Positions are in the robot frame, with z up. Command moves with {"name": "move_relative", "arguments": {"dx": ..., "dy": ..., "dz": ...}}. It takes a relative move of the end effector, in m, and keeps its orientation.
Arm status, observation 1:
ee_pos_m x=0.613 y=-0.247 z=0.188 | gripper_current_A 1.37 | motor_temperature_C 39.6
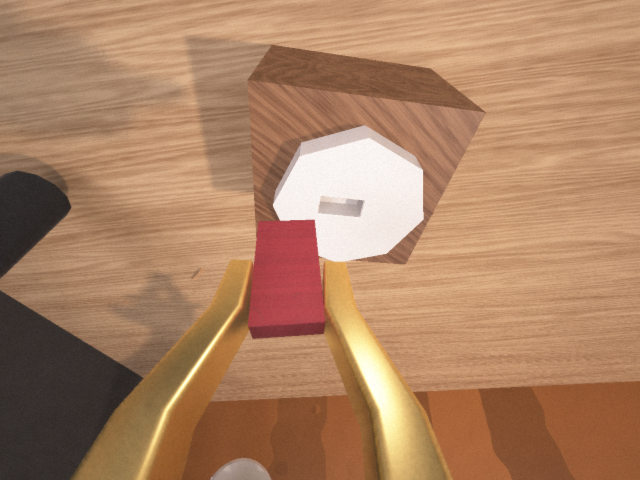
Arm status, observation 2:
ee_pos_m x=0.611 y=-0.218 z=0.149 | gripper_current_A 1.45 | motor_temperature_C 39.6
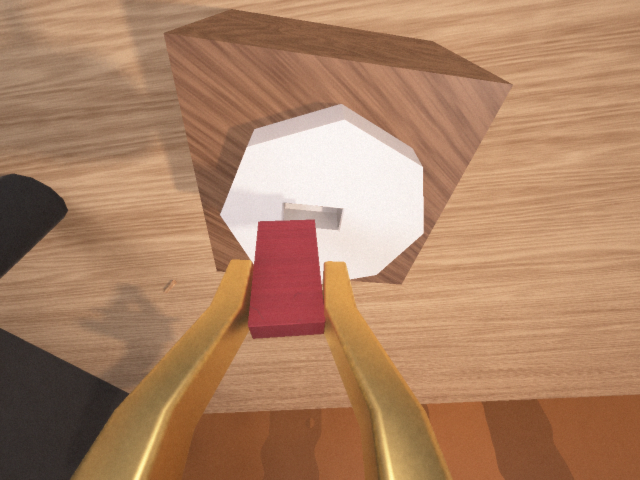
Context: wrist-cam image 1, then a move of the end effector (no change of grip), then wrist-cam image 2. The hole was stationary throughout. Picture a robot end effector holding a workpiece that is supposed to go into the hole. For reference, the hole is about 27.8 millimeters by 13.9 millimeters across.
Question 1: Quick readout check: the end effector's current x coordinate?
0.611

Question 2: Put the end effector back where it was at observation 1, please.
{"name": "move_relative", "arguments": {"dx": 0.002, "dy": -0.029, "dz": 0.039}}

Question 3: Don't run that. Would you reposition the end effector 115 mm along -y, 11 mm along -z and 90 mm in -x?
{"name": "move_relative", "arguments": {"dx": -0.090, "dy": -0.115, "dz": -0.011}}

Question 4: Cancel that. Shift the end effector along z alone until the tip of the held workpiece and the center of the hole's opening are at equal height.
{"name": "move_relative", "arguments": {"dx": 0.000, "dy": 0.000, "dz": -0.015}}
